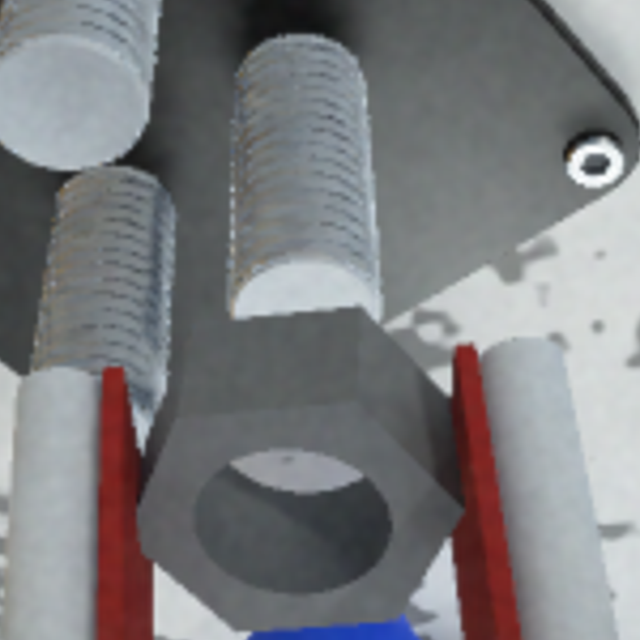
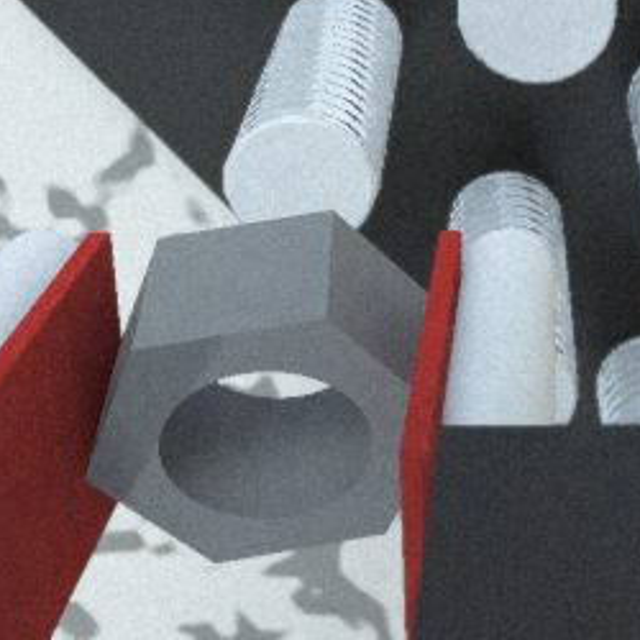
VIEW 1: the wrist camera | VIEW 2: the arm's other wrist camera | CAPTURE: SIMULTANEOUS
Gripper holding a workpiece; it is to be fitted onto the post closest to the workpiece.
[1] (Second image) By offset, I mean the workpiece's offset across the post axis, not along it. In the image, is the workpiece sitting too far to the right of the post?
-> Yes

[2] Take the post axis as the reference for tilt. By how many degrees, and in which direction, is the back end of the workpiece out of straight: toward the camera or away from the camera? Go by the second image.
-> 7°, away from the camera

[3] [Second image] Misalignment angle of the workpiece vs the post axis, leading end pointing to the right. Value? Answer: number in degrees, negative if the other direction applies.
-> -6

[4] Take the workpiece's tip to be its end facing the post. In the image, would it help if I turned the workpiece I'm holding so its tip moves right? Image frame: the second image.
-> Yes

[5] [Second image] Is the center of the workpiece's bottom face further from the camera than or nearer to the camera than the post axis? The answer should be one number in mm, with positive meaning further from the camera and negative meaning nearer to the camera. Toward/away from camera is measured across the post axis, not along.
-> +3.1

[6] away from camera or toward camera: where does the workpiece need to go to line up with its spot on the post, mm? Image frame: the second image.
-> toward camera, 3.1 mm
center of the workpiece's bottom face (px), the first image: (301, 423)
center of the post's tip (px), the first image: (305, 314)
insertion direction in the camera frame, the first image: [-0.01, -0.67, 0.74]
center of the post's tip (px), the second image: (300, 185)
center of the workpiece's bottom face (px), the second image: (279, 329)
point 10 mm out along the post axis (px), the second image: (280, 255)
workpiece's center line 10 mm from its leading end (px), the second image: (267, 445)
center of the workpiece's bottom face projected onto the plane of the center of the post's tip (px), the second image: (307, 223)
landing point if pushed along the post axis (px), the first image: (299, 283)

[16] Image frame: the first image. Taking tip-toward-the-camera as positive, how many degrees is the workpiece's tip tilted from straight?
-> -9 degrees

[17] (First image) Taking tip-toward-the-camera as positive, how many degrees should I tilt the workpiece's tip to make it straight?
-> 9 degrees

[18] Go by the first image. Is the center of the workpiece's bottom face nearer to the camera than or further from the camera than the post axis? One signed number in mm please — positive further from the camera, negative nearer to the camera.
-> -3.3

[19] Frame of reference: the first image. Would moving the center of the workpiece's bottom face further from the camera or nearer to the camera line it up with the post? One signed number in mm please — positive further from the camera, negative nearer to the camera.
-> +3.3
